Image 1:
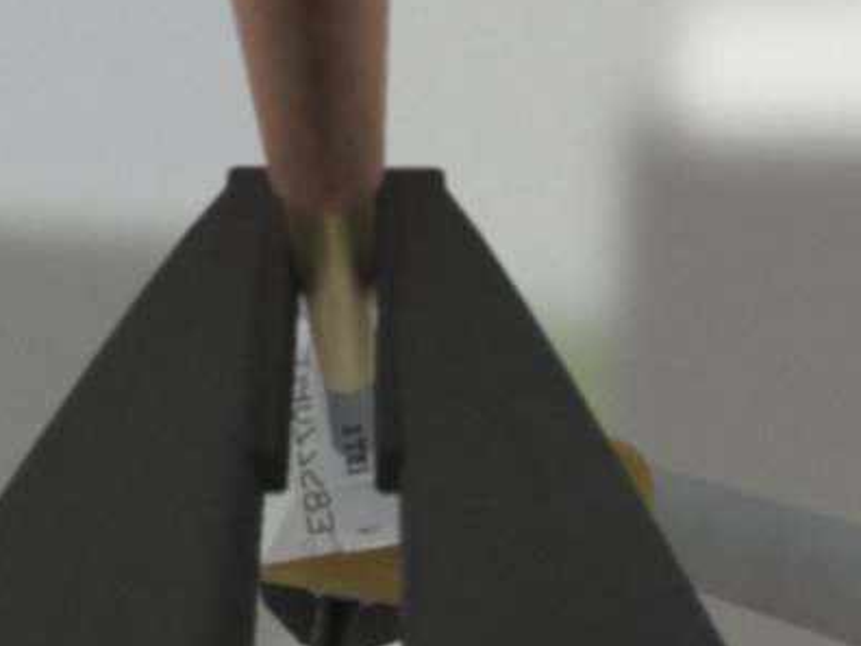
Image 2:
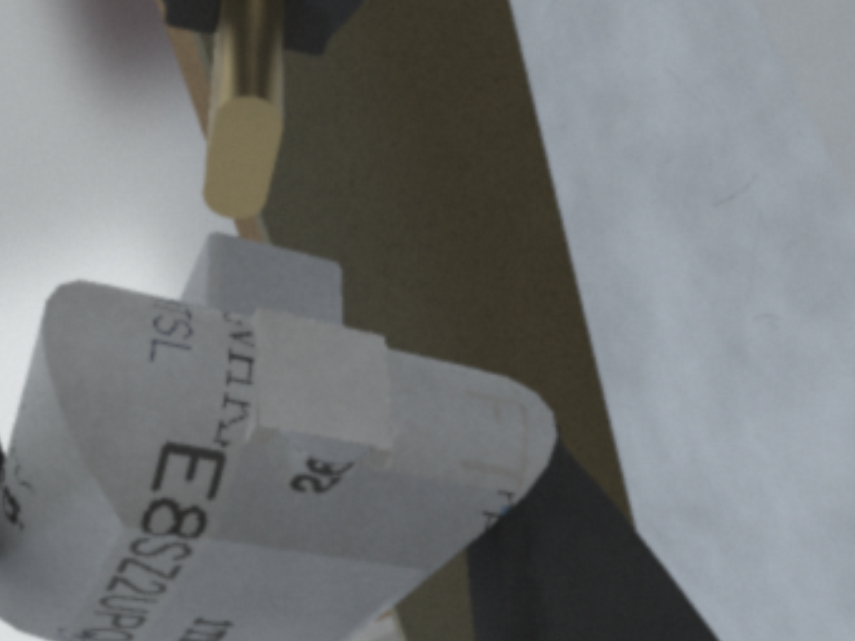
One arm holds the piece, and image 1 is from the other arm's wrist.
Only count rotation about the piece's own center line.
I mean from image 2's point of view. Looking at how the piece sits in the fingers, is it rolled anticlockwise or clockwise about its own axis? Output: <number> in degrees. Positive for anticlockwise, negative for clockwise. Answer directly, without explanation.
-18.9
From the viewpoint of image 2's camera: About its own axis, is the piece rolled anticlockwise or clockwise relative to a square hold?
Clockwise
